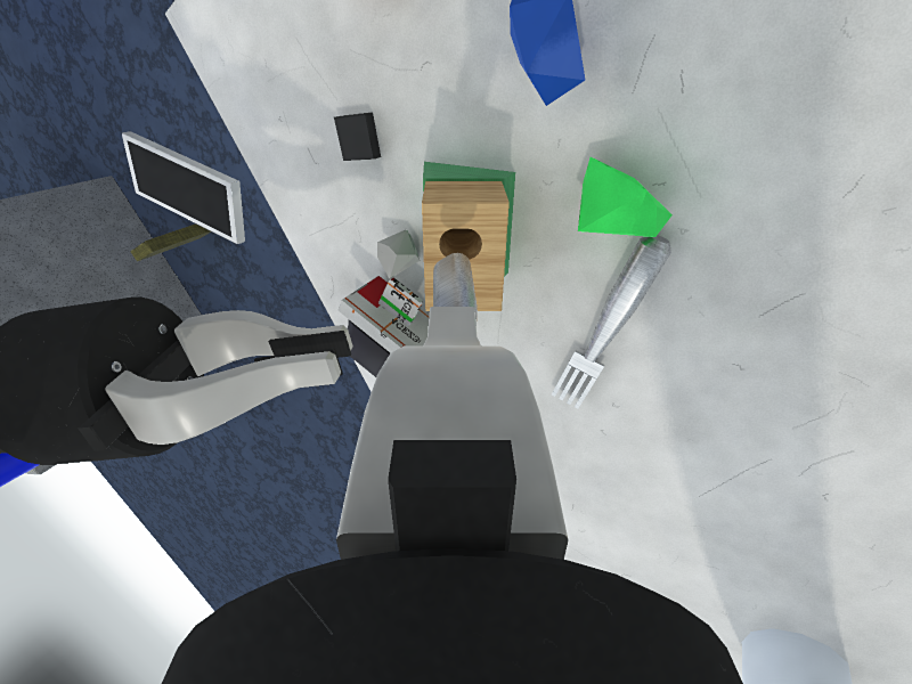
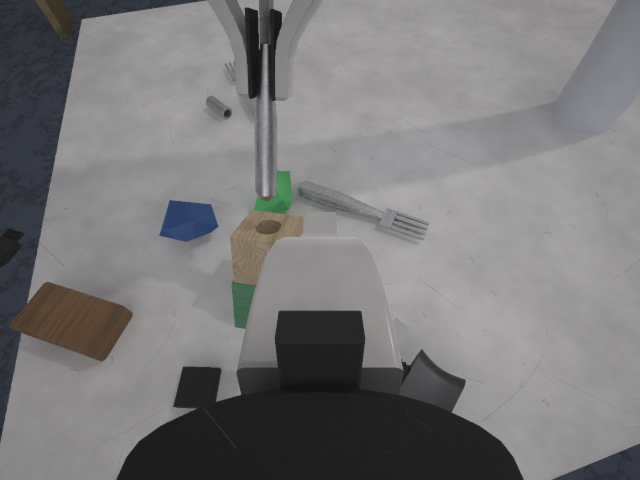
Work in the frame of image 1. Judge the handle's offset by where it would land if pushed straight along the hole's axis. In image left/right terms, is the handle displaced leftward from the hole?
Yes

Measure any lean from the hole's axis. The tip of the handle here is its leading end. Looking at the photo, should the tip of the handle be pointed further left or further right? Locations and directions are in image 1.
It should be pointed further right.

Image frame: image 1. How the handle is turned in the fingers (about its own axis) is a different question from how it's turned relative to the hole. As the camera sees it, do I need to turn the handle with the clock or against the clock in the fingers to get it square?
with

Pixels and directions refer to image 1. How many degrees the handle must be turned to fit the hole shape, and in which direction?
31° clockwise
